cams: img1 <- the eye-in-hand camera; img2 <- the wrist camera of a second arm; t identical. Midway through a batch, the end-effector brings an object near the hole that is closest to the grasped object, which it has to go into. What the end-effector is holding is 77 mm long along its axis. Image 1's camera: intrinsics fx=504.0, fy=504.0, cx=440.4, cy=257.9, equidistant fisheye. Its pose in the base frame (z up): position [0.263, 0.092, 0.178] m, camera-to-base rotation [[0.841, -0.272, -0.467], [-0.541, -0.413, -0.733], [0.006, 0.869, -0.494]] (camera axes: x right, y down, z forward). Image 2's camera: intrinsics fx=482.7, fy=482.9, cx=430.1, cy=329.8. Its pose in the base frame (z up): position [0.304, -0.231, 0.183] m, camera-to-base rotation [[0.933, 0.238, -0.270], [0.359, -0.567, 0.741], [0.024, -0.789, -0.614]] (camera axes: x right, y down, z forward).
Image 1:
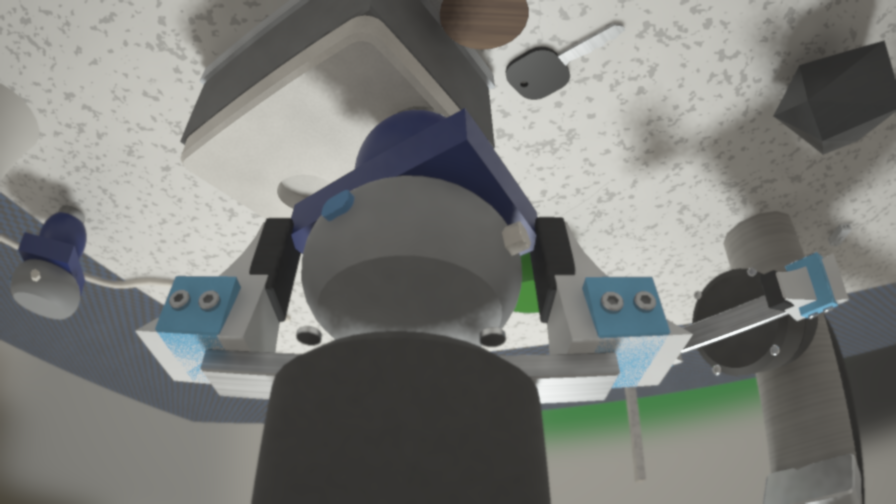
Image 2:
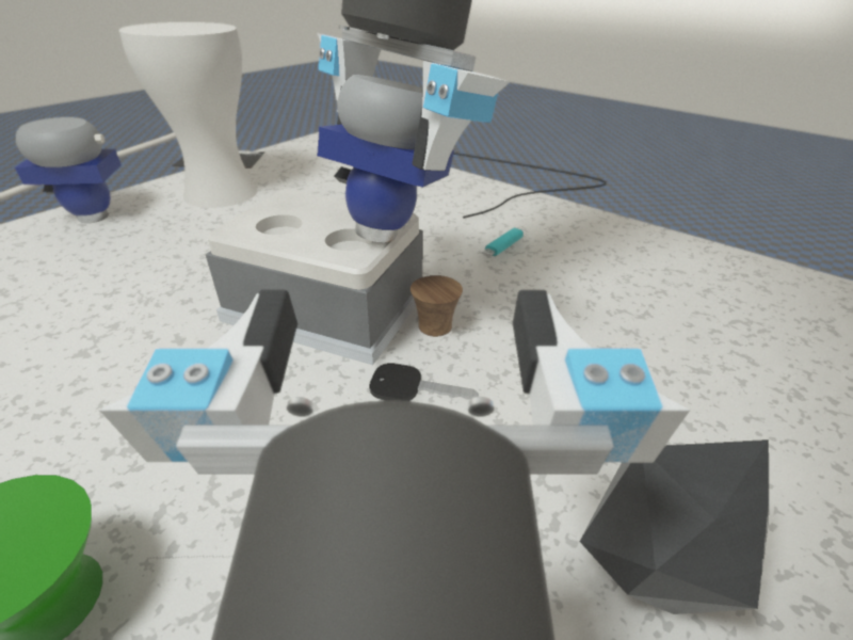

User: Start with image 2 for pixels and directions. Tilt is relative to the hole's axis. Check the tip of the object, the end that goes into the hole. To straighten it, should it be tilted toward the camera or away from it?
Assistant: Away from it
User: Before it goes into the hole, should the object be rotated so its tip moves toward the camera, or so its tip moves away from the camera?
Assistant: It should be rotated so its tip moves away from the camera.
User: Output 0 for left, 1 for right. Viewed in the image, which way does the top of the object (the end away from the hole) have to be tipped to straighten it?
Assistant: 0
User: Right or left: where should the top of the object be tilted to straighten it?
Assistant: left
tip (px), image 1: (419, 134)
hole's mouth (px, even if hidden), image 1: (397, 152)
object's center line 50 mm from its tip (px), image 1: (413, 237)
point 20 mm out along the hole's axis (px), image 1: (394, 195)
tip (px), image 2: (375, 234)
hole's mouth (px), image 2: (348, 239)
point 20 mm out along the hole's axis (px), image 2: (345, 205)
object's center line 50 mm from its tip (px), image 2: (389, 142)
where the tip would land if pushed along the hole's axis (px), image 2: (375, 239)
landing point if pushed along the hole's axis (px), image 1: (419, 128)
